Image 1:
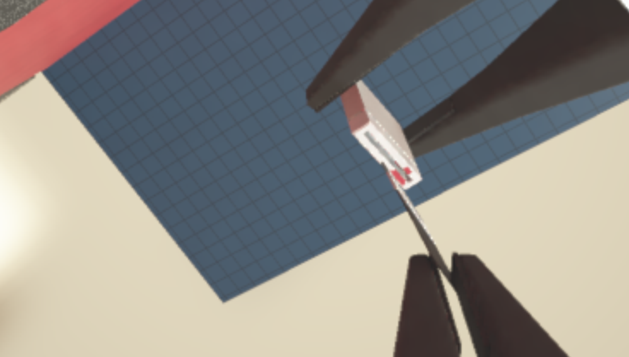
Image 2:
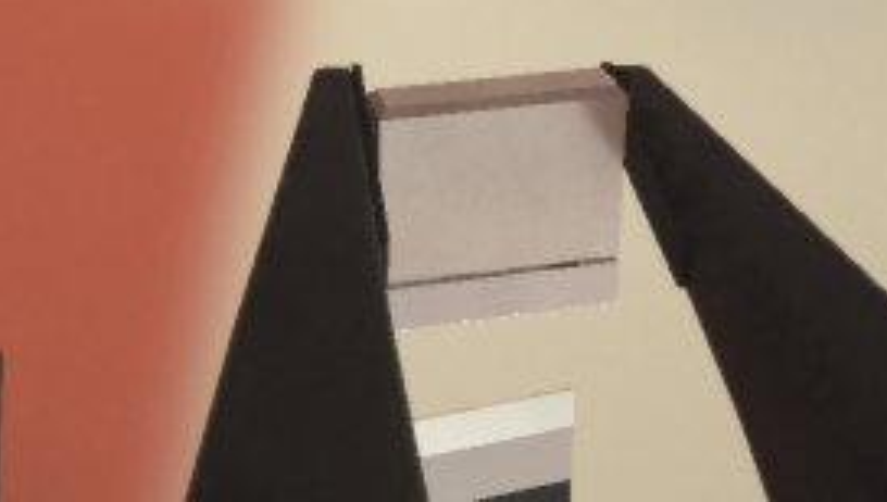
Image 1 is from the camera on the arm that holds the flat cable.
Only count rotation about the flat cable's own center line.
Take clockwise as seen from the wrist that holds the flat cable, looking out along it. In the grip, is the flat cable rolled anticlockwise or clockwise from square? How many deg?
anticlockwise, 30°
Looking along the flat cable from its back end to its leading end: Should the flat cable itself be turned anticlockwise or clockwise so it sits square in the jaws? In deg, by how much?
clockwise, 30°
